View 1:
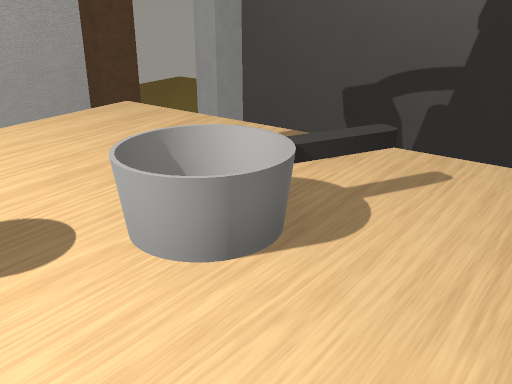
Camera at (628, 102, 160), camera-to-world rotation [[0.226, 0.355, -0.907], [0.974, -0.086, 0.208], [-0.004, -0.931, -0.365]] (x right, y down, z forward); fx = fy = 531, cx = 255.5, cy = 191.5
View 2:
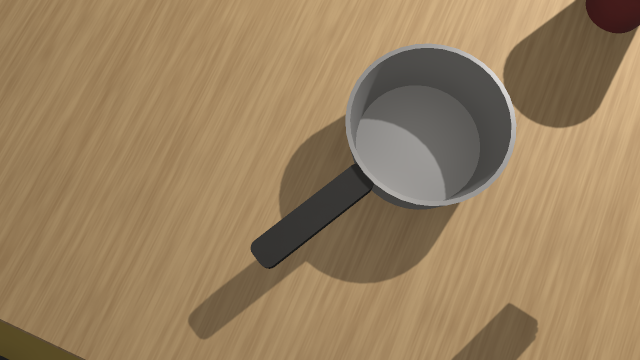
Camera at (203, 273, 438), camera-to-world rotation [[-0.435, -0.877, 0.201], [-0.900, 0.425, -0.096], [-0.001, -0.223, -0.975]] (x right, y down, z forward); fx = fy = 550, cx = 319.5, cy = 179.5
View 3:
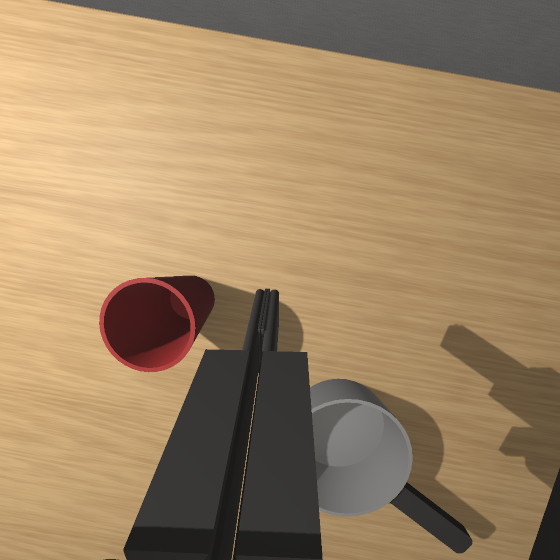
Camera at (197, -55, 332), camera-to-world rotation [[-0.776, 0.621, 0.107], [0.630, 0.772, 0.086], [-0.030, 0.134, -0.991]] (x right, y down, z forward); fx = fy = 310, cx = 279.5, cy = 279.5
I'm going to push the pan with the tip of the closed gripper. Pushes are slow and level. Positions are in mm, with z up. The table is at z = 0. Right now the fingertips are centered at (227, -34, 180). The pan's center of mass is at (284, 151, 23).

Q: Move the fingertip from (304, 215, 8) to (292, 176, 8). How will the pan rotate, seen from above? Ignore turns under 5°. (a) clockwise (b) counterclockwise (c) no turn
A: c
